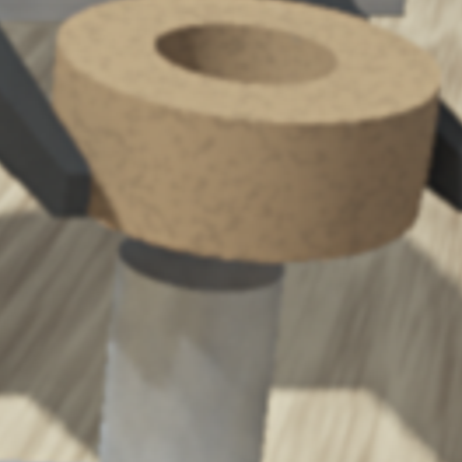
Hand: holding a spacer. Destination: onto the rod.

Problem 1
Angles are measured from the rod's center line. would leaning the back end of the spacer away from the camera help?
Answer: yes

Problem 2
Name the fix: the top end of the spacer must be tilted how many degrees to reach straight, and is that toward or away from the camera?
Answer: 2 degrees away from the camera

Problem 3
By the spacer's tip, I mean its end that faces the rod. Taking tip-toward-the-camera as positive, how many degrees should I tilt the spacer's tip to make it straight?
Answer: 2 degrees

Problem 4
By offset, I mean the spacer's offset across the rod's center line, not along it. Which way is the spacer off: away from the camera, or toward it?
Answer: away

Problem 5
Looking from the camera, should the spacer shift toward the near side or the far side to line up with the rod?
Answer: Near side

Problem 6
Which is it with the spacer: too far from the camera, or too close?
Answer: Too far from the camera, 2.8 mm.

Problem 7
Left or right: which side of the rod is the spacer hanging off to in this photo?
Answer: right

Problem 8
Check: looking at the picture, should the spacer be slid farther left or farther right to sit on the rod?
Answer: Farther left
